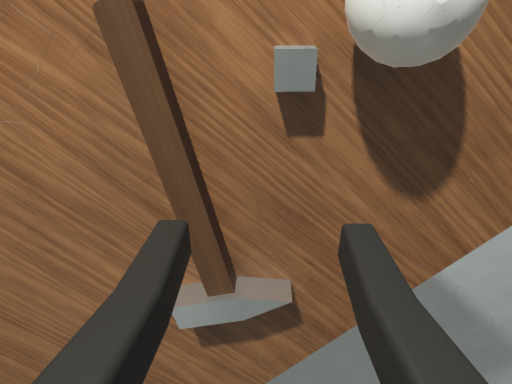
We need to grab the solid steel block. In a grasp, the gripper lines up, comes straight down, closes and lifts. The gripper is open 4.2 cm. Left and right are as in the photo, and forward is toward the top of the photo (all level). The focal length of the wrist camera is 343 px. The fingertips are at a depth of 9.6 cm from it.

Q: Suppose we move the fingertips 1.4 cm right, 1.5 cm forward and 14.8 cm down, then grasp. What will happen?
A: It's held firmly, and lifts cleanly.
